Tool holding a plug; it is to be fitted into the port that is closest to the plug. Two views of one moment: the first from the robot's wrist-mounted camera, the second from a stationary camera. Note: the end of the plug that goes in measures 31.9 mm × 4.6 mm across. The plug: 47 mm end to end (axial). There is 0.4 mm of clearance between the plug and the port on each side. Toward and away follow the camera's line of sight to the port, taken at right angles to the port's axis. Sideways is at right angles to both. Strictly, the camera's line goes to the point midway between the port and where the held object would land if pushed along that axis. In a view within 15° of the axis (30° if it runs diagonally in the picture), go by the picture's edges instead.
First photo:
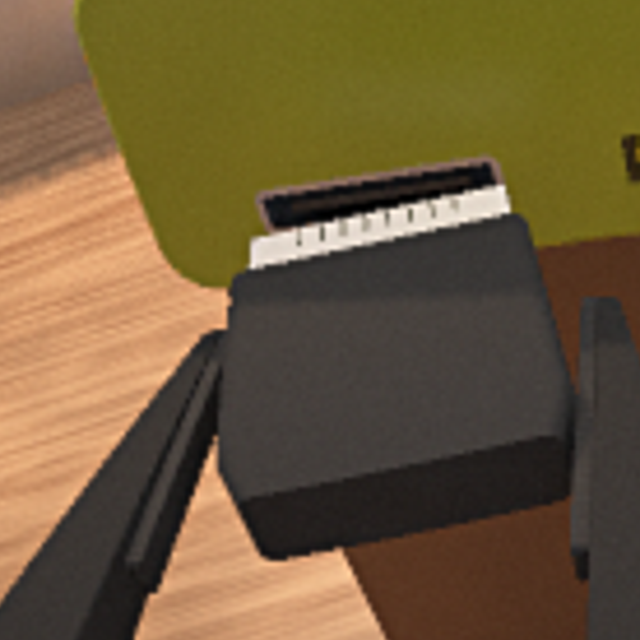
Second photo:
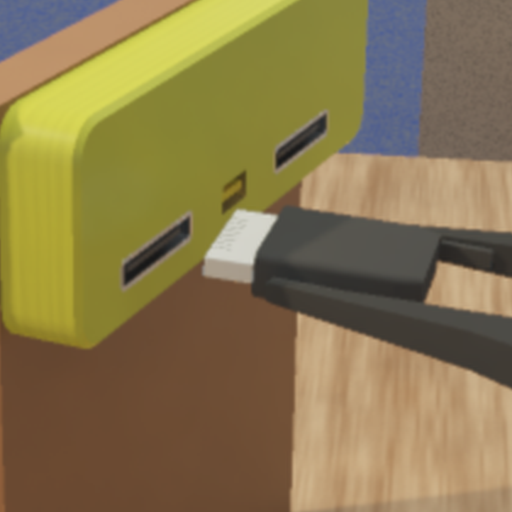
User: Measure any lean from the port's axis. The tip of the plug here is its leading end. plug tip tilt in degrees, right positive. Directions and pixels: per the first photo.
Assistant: -12.0
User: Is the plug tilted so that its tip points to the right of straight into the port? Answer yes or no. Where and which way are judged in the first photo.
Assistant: no
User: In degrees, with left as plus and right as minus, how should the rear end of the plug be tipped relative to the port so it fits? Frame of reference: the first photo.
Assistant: +12.0°
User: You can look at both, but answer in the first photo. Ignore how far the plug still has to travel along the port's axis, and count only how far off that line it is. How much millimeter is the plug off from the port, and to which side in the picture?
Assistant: 2 mm to the right
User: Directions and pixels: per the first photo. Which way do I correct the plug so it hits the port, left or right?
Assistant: left
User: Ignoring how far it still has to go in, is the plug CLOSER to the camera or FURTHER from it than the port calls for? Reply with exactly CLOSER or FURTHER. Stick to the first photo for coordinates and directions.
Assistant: CLOSER
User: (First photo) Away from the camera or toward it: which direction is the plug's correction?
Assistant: Away from the camera.
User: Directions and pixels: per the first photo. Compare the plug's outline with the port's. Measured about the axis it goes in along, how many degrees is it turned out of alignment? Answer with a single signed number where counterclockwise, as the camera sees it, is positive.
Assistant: -2.9 degrees
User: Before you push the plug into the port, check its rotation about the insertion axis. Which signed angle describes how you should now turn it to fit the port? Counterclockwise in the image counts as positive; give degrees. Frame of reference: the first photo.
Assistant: +2.9°
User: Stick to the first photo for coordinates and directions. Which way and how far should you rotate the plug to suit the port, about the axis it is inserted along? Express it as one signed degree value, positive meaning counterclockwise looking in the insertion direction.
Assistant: +2.9°
